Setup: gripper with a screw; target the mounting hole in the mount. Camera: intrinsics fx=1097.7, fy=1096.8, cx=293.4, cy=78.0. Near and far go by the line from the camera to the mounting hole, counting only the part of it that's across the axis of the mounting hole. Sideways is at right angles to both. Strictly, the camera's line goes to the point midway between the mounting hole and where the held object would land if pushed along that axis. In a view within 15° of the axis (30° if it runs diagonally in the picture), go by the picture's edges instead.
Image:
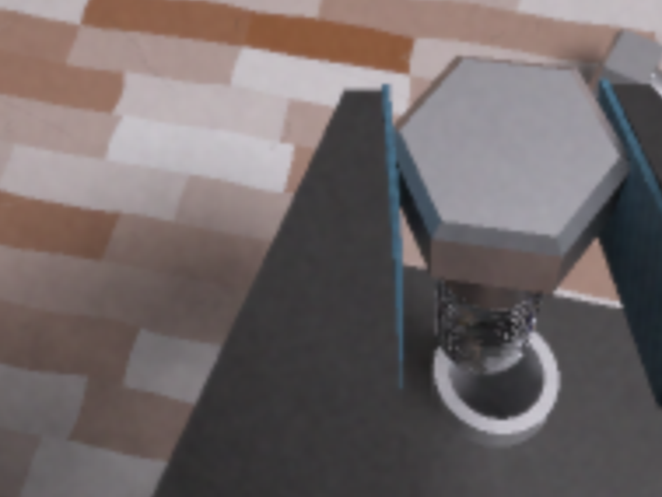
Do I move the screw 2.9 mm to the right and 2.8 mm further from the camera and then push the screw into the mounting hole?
No. Tilt the screw's top 3° to the right and 6° further from the camera, pivoting on its tip. Then make that move, and push it straight in.

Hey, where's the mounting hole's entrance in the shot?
(496, 372)

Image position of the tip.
(482, 329)

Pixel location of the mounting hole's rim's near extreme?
(481, 415)

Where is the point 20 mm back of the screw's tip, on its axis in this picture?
(492, 251)

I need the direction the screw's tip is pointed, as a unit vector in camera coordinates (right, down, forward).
[0.10, 0.53, 0.84]

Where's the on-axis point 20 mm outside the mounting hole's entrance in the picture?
(525, 294)

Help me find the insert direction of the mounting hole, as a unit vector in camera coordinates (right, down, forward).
[0.00, 0.60, 0.80]

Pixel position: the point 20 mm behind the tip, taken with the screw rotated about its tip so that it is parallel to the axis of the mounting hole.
(512, 234)

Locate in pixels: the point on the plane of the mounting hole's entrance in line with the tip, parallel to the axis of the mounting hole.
(464, 384)

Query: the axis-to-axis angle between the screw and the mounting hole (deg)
7°
